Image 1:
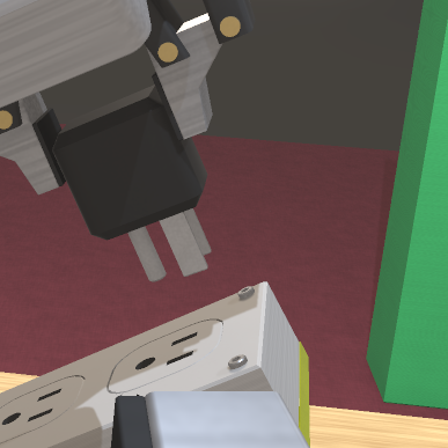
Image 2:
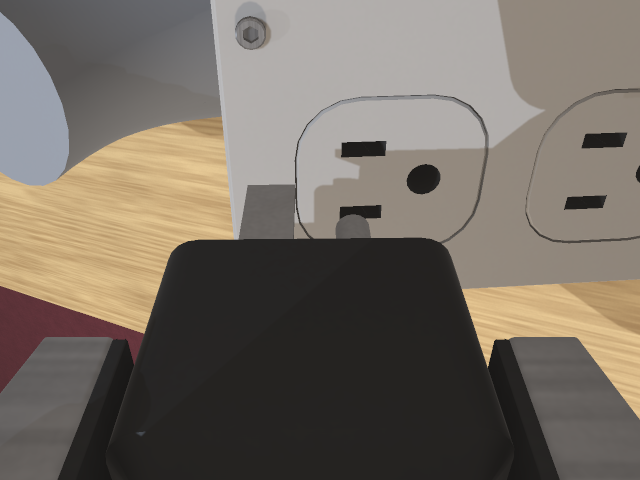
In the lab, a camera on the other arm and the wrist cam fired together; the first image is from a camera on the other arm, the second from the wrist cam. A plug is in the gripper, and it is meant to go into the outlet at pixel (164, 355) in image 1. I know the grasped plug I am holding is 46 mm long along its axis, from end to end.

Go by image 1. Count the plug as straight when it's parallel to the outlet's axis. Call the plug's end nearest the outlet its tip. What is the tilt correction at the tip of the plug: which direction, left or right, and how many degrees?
Right, 4°
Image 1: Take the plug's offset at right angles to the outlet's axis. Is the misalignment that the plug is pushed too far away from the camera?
No
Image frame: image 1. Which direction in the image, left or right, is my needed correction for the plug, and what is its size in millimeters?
Left, 13.8 mm
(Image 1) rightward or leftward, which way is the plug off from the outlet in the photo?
rightward
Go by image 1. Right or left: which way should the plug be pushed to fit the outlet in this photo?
It should be pushed to the left.
